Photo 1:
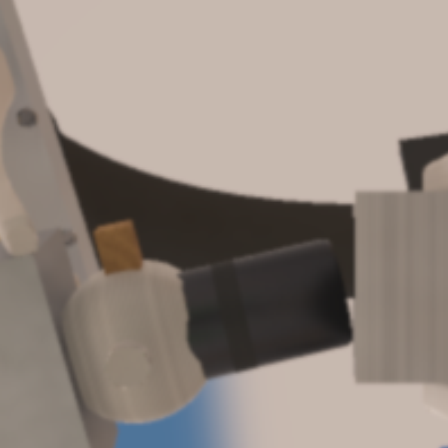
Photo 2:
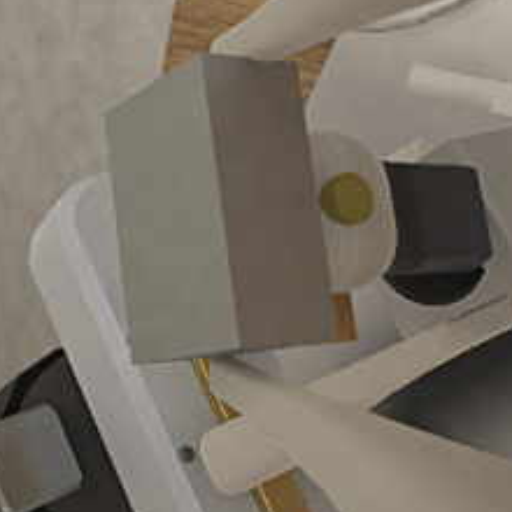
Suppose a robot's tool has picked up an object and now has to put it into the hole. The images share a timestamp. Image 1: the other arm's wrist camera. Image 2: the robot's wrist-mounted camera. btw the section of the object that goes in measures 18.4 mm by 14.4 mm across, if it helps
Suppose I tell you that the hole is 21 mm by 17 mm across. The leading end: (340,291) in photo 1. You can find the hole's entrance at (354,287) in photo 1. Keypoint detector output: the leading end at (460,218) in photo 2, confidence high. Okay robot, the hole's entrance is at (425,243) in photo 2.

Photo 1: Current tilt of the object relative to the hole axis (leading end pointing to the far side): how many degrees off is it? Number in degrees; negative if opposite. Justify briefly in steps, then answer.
If it were straight, the object would be seen about 91° from end-on
It's seen about 85° from end-on
Its rear end leans 91 - 85 = 6° to the near side, so its leading end points to the far side
Answer: 6

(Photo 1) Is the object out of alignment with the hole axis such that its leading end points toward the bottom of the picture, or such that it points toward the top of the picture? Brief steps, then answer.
Leading end at (340,291)
50 mm back along its center line: (44,361)
If it were straight, that would be at (45,291)
The difference has a component of 69.0 px toward the bottom of the picture
At about 6.0 px/mm, that's 69.0 / 6.0 = 11.5 mm
Its rear end leans asin(11.5 / 50) = 13° that way, so its leading end points toward the top of the picture
Answer: Up

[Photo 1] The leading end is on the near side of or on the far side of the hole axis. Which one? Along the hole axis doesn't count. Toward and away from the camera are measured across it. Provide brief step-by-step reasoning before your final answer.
Photo 1: leading end at (340,291), hole at (354,287)
Photo 2: leading end at (460,218), hole at (425,243)
Let g be the gap along the axis, d the offset away from photo 1's camera, and s the offset downward in photo 1
s ≈ 0.7 mm
In photo 1 it looks 2.4 mm out along the axis: 1.0 g = 2.4
In photo 2 it looks -6.8 mm out along the axis: 0.52 g - 0.84 d + 0.14 s = -6.8
Solving: g = 2.4 mm, d = 9.7 mm
Answer: Far side

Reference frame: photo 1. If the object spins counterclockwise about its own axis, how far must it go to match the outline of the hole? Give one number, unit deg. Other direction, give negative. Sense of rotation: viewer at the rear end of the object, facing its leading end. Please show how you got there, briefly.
Across its leading end, its midline runs from (329,241) to (350,339)
Matched to the hole, that would run from (328,241) to (352,341)
So it's rolled about 14° clockwise
Answer: 14
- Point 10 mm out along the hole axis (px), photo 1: (291,287)
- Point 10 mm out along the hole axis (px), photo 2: (395,253)
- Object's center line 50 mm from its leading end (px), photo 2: (224,217)
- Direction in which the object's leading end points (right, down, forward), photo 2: [0.88, 0.01, 0.48]
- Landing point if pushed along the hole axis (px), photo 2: (467,216)
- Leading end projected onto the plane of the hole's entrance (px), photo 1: (354,291)

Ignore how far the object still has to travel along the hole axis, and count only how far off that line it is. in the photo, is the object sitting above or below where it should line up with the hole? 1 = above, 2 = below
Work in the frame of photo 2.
1

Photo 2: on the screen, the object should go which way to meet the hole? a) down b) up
a
